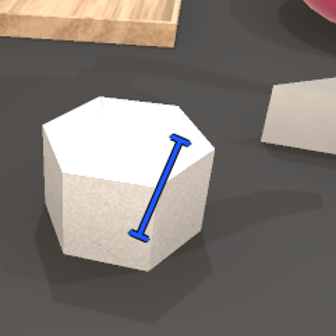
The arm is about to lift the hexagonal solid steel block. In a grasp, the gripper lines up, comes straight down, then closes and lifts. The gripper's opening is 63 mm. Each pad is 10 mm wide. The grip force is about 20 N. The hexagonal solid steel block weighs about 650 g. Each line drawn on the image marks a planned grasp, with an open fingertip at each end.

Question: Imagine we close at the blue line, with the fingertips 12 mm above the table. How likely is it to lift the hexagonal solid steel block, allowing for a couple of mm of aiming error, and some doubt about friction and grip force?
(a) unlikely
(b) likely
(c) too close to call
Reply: a
